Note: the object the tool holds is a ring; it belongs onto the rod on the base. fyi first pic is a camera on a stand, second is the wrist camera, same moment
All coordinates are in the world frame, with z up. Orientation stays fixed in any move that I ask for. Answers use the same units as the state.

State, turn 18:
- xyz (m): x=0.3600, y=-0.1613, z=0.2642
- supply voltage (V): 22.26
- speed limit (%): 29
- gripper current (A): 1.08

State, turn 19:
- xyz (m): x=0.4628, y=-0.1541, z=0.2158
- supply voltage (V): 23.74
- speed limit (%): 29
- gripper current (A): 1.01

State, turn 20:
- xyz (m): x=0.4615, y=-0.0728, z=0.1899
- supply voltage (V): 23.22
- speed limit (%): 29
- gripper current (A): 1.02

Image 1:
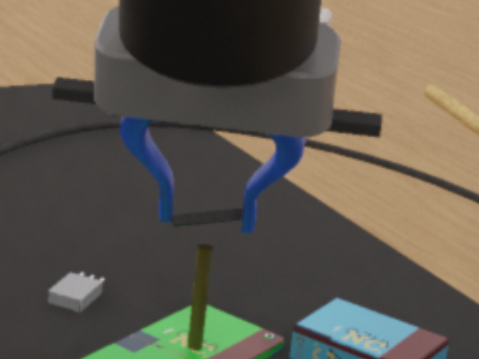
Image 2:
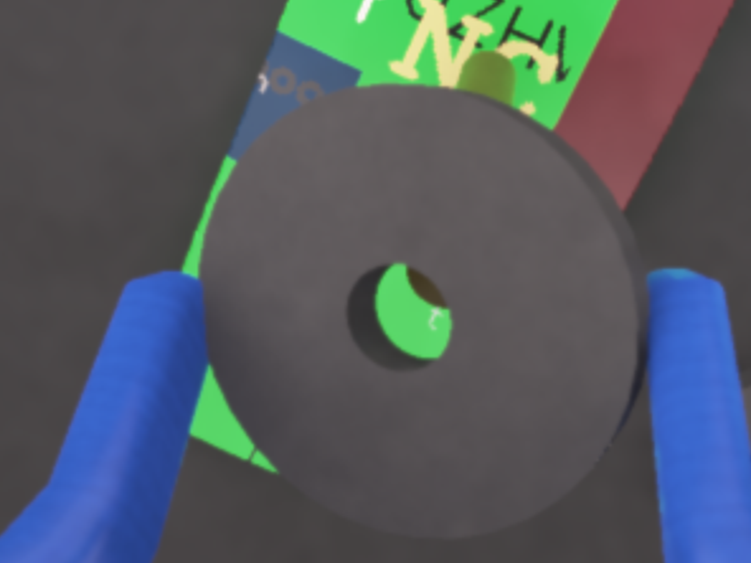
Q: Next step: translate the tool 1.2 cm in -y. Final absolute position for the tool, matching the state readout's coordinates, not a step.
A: x=0.4615, y=-0.0848, z=0.1899
